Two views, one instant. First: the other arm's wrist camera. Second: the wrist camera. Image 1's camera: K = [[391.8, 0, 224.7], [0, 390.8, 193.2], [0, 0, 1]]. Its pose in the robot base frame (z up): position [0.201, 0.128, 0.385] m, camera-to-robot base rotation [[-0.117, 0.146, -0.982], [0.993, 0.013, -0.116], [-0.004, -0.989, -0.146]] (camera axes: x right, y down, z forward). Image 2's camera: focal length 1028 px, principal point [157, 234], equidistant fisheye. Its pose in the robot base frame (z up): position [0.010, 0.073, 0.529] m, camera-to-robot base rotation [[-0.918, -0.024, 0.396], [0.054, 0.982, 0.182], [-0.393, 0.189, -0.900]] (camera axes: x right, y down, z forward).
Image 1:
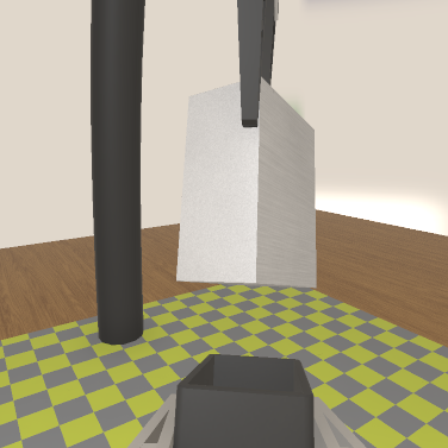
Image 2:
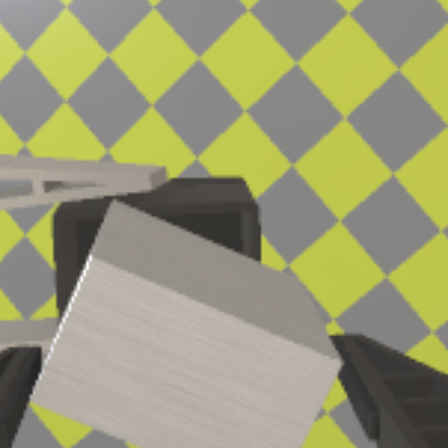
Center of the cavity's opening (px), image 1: [249, 369]
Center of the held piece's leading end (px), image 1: [252, 284]
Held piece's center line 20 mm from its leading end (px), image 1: [253, 219]
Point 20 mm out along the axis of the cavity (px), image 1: [251, 294]
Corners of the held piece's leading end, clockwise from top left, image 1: [176, 281], [255, 283], [316, 287], [250, 285]
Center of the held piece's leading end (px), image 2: [182, 294]
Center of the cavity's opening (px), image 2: [157, 271]
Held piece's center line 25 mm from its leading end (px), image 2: [183, 328]
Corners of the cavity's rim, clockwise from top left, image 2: [61, 219], [249, 211], [252, 323], [68, 329]
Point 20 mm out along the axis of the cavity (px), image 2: [156, 292]
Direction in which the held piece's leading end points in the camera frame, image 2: [0.01, -0.18, 0.98]
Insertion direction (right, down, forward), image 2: [0.01, -0.18, 0.98]
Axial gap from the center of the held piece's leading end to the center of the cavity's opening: 23 mm
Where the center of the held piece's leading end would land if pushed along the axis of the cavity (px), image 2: [181, 270]
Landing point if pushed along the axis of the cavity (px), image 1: [250, 366]
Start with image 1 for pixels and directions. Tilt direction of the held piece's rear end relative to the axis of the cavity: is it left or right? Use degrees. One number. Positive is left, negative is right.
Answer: 0.0
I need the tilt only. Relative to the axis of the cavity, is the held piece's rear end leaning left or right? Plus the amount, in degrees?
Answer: 0.0°
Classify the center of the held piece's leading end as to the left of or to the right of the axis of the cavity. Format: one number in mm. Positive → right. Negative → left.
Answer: 0
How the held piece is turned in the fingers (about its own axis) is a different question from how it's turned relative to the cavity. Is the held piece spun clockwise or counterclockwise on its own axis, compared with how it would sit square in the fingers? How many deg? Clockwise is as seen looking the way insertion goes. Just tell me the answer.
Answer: Clockwise, 25.9°
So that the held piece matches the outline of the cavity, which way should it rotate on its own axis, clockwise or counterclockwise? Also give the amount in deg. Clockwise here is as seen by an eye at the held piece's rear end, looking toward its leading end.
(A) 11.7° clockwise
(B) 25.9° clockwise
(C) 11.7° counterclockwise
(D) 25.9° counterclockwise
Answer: D
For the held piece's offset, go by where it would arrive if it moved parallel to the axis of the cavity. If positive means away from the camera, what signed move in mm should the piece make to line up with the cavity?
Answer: -5 mm
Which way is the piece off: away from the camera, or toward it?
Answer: away
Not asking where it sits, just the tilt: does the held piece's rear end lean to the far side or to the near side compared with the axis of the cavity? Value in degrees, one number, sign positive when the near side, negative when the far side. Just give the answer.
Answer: 0.0
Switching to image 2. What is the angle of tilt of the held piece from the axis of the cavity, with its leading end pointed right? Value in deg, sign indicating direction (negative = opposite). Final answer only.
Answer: 0.0
